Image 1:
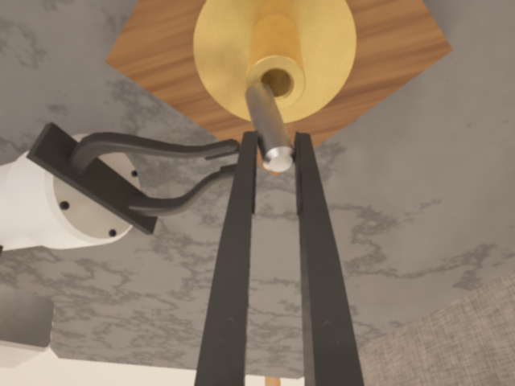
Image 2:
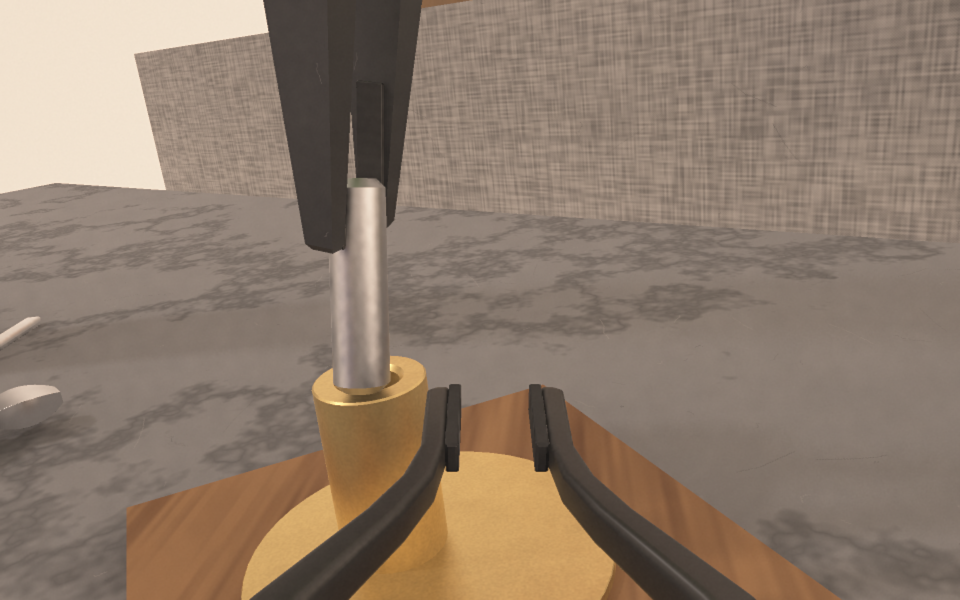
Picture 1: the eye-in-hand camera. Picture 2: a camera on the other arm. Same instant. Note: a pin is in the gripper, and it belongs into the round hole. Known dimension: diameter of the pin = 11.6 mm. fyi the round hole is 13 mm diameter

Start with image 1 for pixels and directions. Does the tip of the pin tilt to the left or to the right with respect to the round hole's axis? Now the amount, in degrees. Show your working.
Tip at (257, 92)
30 mm back along its center line: (272, 138)
If it were straight, that would be at (255, 138)
The difference has a component of 17.3 px to the right
At about 2.77 px/mm, that's 17.3 / 2.77 = 6.2 mm
Its tail end leans asin(6.2 / 30) = 12° that way, so its tip points to the left
=> 12° left
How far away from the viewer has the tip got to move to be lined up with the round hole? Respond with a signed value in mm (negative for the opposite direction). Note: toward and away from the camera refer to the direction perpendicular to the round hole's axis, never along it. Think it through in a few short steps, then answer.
Image 1: tip at (257, 92), round hole at (275, 85)
Image 2: tip at (362, 390), round hole at (369, 377)
Let g be the gap along the axis, d the offset away from image 1's camera, and s the offset to the right in image 1
s ≈ -7.6 mm
In image 1 it looks 2.8 mm out along the axis: 0.51 g + 0.86 d + 0.05 s = 2.8
In image 2 it looks -2.2 mm out along the axis: 0.92 g - 0.22 d + 0.32 s = -2.2
Solving: g = 1.0 mm, d = 3.1 mm
=> -3.1
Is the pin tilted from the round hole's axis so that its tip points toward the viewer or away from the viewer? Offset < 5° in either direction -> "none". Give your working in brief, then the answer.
Tip at (257, 92)
30 mm back along its center line: (272, 138)
If it were straight, that would be at (255, 138)
The difference has a component of 0.8 px away from the viewer
At about 2.17 px/mm, that's 0.8 / 2.17 = 0.4 mm
Its tail end leans asin(0.4 / 30) = 1° that way, so its tip points toward the viewer
=> none
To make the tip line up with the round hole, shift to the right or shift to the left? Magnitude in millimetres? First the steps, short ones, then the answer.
Tip at (257, 92), round hole at (275, 85)
Gap along the axis ≈ 1.0 mm
Pushed straight in, it lands at (257, 91)
Its miss has a component of 18.2 px to the left
Scale that way ≈ 2.38 px/mm
Offset = 18.2 / 2.38 = 7.6 mm
=> 7.6 mm right
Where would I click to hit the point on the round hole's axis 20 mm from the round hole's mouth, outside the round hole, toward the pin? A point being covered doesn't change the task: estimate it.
(276, 113)
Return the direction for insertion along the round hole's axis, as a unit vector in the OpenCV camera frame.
[0.03, -0.76, 0.65]
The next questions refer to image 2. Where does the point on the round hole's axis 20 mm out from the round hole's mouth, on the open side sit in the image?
(354, 290)
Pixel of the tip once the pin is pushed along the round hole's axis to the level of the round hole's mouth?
(363, 394)
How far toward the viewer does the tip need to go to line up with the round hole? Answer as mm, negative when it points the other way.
-8.0
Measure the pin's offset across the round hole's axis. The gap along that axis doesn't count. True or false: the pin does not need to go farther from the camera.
False
